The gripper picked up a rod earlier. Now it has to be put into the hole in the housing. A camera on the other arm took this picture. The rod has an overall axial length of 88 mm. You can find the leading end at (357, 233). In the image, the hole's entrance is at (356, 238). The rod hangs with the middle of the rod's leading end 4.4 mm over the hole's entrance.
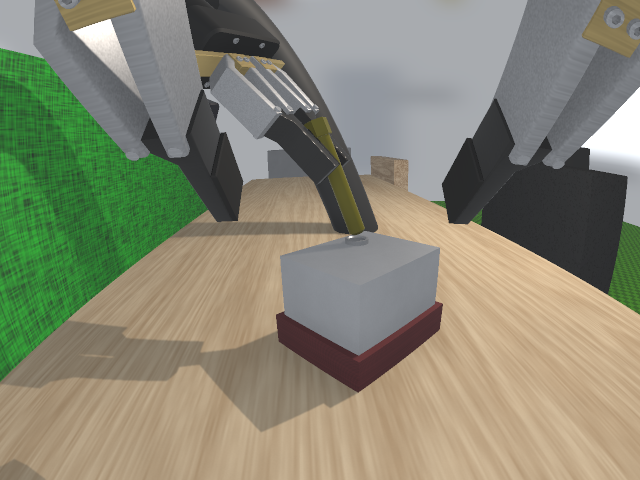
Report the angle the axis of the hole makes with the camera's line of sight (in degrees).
74°
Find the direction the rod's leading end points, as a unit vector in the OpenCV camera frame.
[0.36, 0.91, 0.20]
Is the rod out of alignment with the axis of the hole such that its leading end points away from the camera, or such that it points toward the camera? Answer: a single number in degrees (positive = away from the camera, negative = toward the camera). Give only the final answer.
-1
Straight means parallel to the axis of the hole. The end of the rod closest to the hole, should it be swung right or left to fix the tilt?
It should be swung left.
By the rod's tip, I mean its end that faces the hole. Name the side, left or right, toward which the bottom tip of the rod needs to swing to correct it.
left
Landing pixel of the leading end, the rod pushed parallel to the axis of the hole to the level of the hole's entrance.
(358, 238)
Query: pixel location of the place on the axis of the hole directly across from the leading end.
(356, 232)
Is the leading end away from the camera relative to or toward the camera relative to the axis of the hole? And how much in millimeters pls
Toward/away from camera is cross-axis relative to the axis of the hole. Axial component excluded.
Can't tell exactly from this view: somewhere between 5.0 mm toward and 7.0 mm away. I'd look again from closer, or from another side.
